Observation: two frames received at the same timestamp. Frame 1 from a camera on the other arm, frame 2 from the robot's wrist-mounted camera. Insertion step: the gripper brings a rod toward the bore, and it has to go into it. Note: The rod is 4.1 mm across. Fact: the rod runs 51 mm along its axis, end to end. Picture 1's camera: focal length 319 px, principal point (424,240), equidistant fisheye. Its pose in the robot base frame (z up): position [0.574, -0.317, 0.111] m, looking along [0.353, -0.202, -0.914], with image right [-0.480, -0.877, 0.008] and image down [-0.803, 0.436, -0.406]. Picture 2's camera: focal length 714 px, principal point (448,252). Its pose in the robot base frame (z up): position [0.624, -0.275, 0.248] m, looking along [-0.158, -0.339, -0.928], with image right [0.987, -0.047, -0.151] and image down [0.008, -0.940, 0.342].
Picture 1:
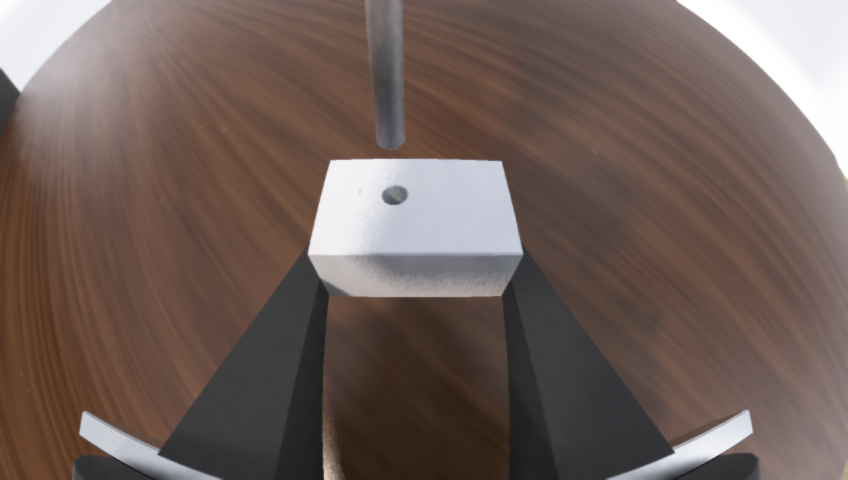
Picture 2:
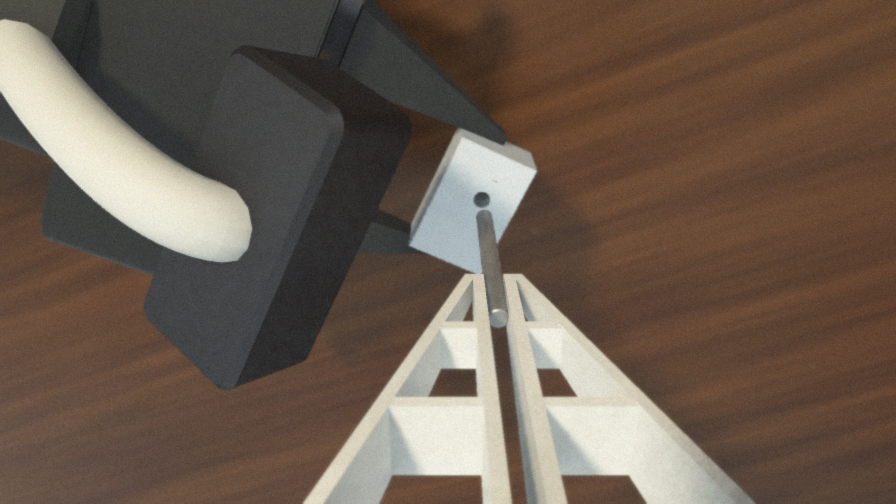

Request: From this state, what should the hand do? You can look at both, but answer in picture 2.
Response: It's lined up and straight, so guide it straight in.
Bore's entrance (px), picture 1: (394,194)
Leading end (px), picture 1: (390,142)
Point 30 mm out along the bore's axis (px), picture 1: (384,22)
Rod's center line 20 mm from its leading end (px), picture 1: (384,9)
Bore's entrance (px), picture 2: (481,199)
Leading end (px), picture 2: (484,216)
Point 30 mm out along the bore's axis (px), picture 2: (487,247)
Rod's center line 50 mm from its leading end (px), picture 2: (498,317)
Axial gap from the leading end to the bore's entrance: 12 mm
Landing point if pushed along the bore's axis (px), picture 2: (482,199)
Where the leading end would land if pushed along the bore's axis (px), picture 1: (394,194)
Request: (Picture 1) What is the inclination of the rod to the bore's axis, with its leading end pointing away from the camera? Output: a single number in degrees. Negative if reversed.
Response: 0
